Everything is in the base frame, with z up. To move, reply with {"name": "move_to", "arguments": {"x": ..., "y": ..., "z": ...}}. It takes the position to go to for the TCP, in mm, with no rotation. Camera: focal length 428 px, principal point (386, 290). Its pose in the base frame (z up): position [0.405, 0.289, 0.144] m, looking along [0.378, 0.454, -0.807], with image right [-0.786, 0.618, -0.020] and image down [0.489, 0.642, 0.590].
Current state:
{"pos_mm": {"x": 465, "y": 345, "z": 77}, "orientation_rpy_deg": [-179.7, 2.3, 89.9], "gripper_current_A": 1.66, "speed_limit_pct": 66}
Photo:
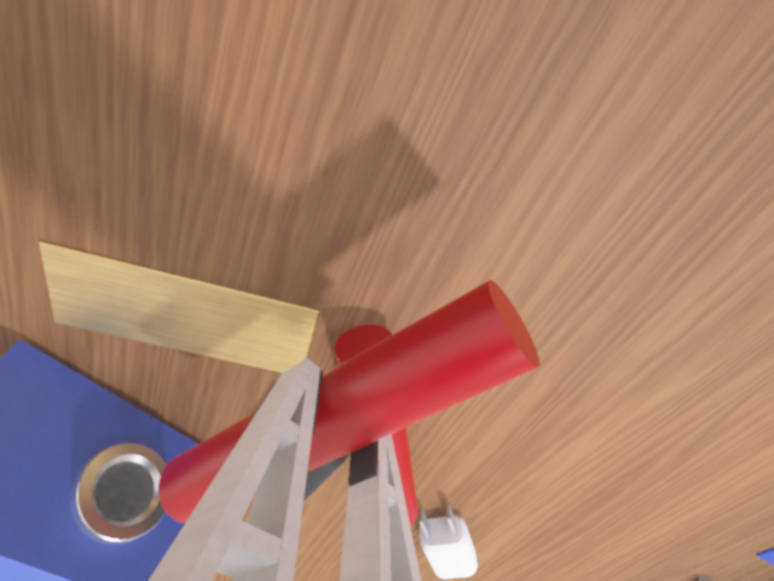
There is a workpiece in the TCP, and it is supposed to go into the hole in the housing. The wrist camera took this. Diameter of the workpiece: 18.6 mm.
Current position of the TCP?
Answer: {"x": 465, "y": 345, "z": 77}
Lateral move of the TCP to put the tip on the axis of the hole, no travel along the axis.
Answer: {"name": "move_to", "arguments": {"x": 465, "y": 343, "z": 66}}
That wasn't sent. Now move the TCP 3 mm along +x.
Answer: {"name": "move_to", "arguments": {"x": 468, "y": 345, "z": 77}}
